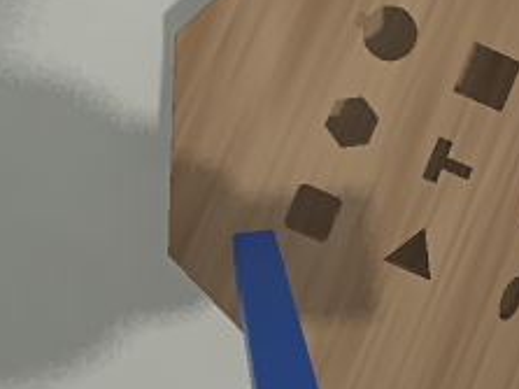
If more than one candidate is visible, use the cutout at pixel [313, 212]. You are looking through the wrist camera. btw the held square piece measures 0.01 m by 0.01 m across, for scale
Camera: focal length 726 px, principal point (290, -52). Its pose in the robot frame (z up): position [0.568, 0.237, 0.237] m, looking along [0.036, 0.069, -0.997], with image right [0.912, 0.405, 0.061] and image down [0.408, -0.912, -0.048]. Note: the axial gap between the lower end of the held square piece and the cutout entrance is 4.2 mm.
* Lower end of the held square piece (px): (254, 252)
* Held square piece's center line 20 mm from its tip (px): (264, 301)
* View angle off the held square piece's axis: 29°
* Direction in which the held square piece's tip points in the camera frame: [-0.16, -0.09, 0.98]
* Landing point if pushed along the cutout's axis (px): (254, 245)
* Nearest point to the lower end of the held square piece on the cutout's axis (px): (314, 218)
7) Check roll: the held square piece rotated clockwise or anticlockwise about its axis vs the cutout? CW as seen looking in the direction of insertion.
Anticlockwise
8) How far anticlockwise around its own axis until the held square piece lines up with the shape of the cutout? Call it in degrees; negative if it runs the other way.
-27
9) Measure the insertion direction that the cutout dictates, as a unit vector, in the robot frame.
[0.00, 0.00, -1.00]
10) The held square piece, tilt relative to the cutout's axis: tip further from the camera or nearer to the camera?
Nearer
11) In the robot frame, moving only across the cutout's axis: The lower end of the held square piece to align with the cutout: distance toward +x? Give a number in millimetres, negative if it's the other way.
10
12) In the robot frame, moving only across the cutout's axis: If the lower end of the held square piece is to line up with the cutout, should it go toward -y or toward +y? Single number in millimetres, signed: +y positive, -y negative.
12
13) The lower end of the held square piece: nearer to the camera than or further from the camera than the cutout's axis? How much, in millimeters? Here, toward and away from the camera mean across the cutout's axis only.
5 mm further
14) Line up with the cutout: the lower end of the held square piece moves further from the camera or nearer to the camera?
Nearer
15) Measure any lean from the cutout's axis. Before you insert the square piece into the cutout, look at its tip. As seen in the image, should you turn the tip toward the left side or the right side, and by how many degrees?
The right side, 4 degrees
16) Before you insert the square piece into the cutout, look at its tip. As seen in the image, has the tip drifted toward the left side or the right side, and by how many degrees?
The left side, 4 degrees
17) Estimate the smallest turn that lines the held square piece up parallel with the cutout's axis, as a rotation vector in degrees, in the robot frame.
[-5, -8, 0]
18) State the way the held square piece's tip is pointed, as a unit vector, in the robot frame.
[-0.15, 0.09, -0.99]
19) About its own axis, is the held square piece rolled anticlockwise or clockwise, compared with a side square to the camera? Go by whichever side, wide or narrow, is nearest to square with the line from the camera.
Clockwise
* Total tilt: 10°
